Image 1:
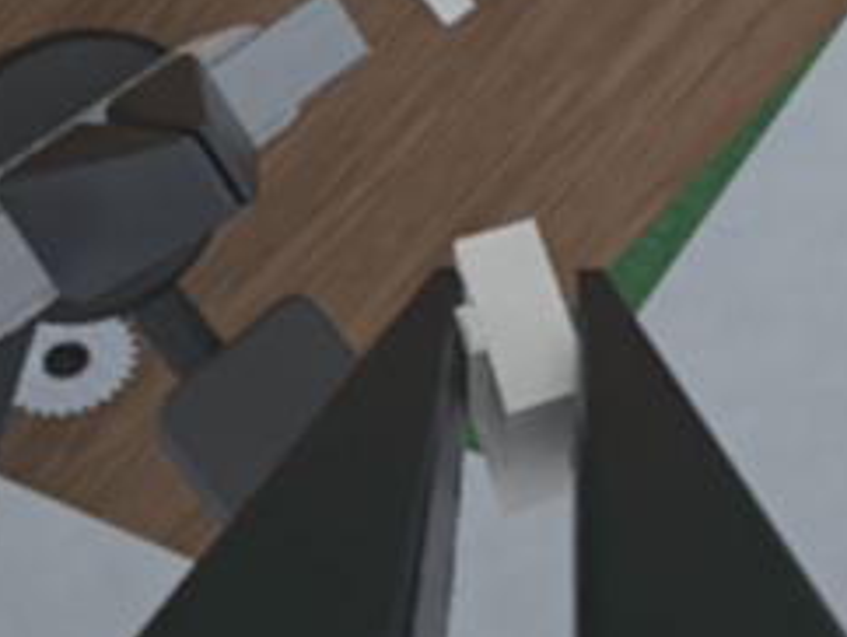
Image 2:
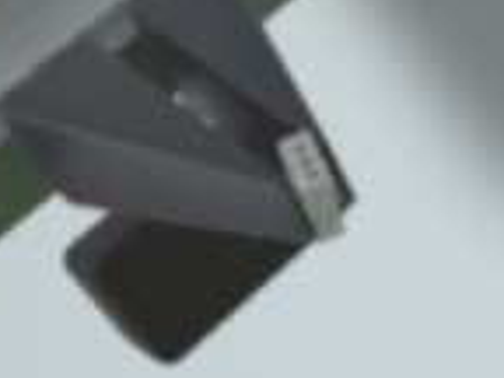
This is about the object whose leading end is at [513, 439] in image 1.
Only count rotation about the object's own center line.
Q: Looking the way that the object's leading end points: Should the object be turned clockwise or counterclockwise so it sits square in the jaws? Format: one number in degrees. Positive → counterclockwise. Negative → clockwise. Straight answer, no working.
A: -20

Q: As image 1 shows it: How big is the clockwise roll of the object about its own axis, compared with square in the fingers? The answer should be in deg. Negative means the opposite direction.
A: -20
